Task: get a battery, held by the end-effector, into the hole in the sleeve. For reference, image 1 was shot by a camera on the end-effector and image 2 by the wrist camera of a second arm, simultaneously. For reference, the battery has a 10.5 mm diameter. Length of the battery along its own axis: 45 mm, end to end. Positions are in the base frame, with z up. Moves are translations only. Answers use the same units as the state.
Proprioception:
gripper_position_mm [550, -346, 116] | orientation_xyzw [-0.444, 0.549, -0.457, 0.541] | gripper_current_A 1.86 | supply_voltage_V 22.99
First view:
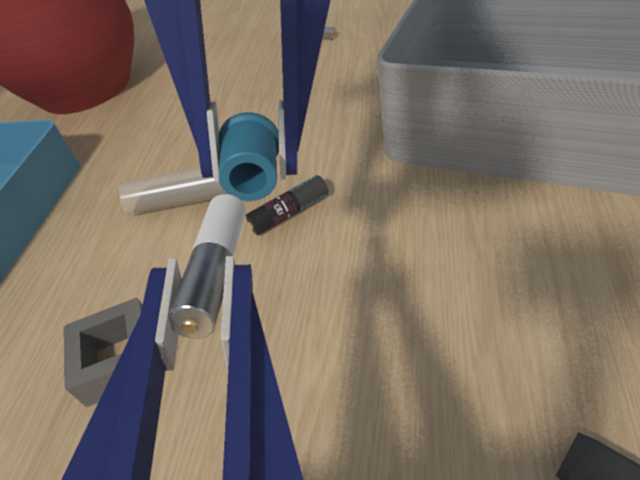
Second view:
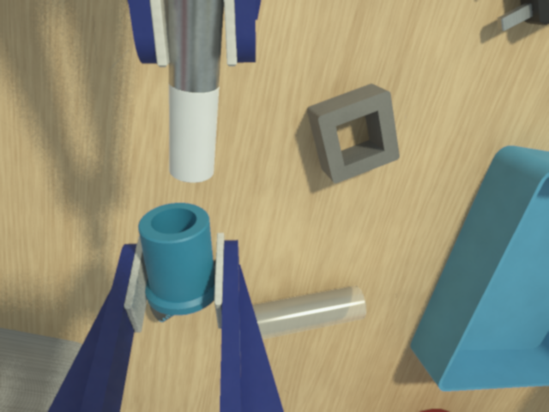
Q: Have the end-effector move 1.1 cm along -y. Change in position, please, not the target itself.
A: [0, -11, 0]
